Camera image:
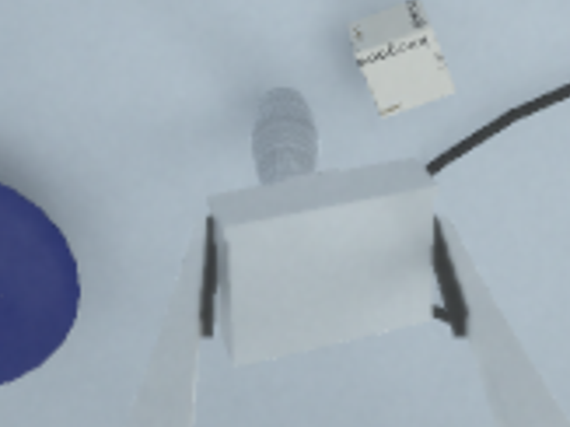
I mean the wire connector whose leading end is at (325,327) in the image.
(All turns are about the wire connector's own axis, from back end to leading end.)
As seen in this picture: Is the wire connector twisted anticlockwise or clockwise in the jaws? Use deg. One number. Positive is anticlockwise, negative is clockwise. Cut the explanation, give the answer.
16.4

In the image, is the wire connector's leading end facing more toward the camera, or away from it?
away

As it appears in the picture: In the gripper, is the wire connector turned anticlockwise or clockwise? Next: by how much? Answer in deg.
16.4° anticlockwise

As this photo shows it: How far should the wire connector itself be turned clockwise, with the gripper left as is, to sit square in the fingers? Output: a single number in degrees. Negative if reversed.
16.4

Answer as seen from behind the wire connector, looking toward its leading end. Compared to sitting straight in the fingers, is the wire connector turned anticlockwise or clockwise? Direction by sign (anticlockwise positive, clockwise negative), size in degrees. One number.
16.4
